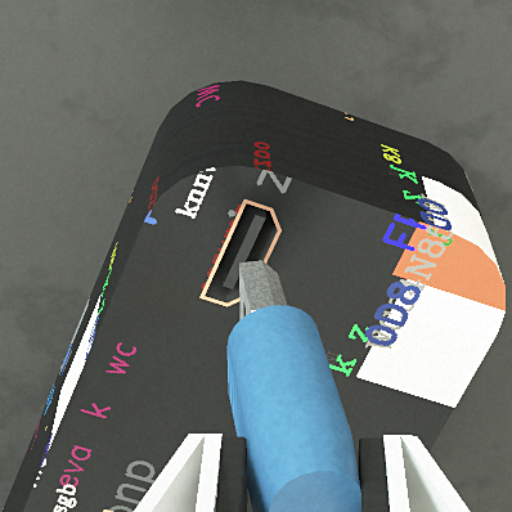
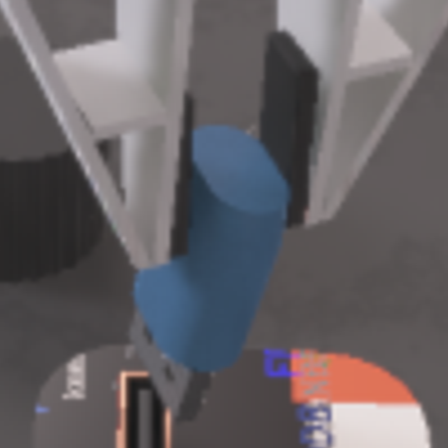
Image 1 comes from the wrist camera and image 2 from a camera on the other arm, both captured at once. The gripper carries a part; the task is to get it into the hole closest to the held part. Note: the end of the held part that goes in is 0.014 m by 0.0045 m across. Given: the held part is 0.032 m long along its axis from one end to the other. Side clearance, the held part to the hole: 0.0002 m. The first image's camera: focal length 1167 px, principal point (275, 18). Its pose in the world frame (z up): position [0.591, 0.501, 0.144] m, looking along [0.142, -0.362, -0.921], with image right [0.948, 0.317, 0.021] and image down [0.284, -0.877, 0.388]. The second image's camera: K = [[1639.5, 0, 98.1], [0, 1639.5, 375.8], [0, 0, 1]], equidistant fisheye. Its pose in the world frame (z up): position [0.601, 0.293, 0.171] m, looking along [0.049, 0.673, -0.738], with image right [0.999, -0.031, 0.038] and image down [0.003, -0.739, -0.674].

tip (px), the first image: (258, 308)
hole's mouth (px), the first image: (243, 256)
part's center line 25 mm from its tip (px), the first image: (301, 471)
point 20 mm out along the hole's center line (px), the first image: (243, 363)
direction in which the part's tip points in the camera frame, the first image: [-0.18, -0.42, 0.89]
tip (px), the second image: (167, 377)
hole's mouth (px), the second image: (144, 419)
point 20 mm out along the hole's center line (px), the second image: (155, 301)
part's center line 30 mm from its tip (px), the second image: (233, 180)
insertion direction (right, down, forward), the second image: [-0.04, 0.67, 0.74]
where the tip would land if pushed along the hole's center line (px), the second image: (162, 424)
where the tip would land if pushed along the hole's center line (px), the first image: (258, 266)
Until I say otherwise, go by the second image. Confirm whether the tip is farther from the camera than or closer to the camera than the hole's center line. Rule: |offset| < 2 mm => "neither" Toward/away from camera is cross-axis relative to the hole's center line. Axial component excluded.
neither
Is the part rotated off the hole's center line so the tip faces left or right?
left
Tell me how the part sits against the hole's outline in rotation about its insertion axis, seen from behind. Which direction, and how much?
Counterclockwise, 22 degrees
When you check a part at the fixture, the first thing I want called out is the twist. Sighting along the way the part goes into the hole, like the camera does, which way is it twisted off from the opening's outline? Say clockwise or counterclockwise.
counterclockwise
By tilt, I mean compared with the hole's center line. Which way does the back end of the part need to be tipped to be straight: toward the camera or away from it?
The back end needs to be tipped toward the camera.
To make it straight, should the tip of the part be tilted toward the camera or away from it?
The tip should be tilted 2° away from the camera.
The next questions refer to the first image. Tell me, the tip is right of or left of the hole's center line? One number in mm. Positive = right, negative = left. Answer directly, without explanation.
1.8
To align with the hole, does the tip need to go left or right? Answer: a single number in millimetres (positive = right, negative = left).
-1.8
